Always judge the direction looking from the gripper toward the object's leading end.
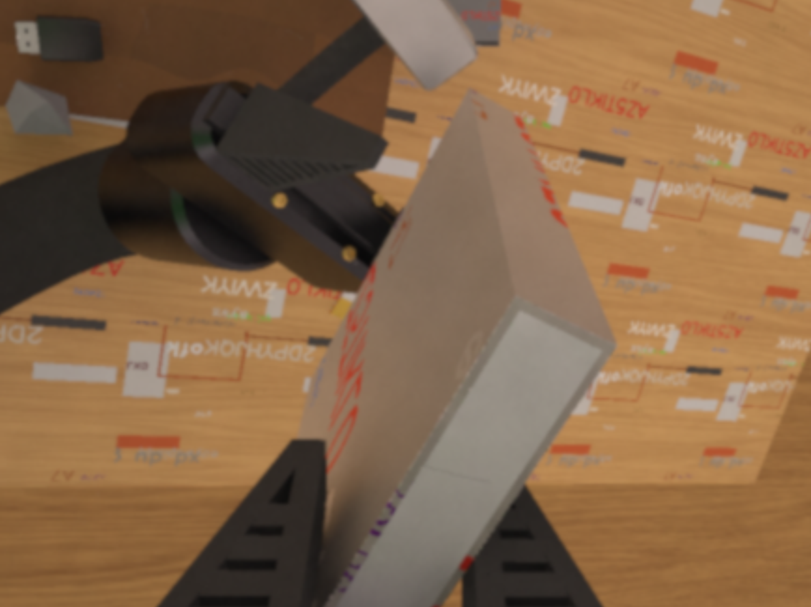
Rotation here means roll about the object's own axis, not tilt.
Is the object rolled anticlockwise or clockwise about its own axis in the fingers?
Clockwise
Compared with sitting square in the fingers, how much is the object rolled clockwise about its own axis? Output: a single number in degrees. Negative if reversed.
24
